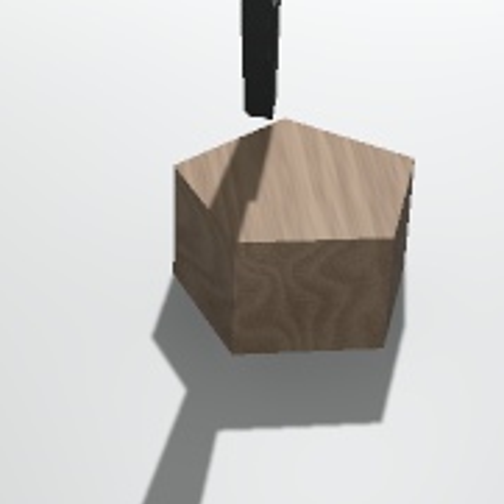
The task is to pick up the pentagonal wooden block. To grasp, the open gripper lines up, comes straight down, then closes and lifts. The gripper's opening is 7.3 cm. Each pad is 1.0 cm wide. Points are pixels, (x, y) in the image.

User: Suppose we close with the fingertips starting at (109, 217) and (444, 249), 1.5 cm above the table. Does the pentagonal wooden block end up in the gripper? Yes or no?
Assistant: Yes
